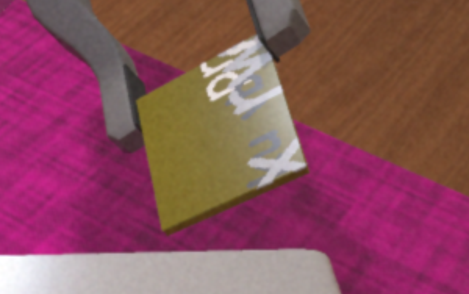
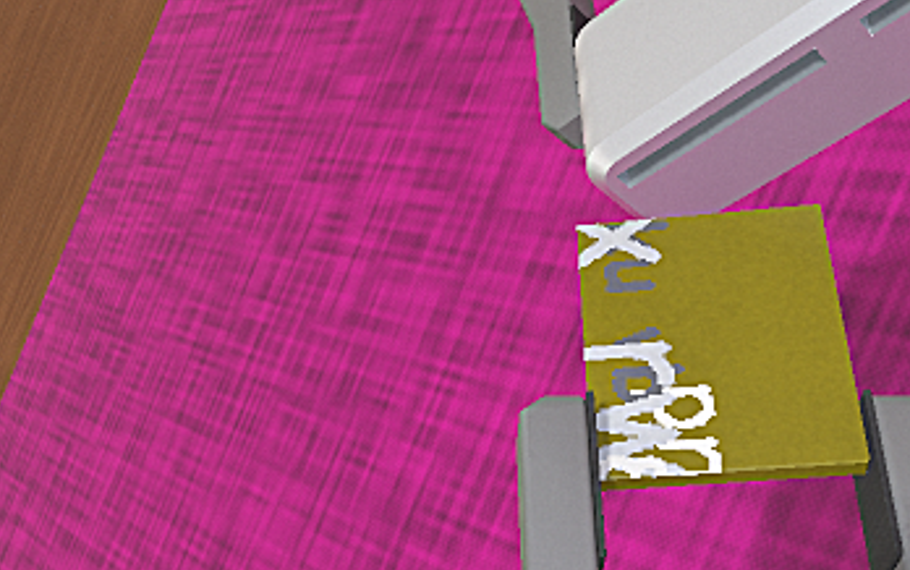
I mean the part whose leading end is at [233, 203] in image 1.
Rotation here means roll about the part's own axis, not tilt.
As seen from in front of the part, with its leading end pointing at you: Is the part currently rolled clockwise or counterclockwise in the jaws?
clockwise
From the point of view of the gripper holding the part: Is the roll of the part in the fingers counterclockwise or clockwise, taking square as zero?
counterclockwise
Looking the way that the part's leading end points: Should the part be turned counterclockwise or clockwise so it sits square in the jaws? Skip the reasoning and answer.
clockwise
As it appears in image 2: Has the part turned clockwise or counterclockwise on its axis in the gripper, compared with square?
counterclockwise
